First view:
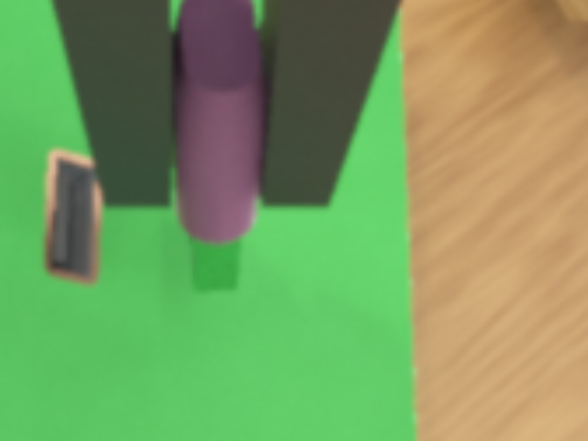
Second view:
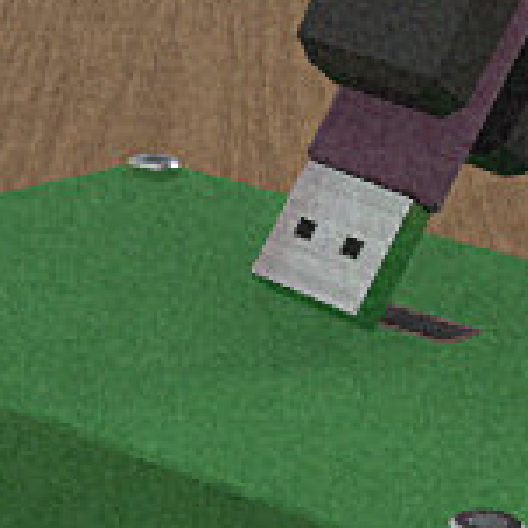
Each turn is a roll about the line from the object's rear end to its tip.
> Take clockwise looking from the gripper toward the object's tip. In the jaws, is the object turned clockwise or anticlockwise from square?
Anticlockwise
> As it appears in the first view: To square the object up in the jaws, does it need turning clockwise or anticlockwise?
Clockwise
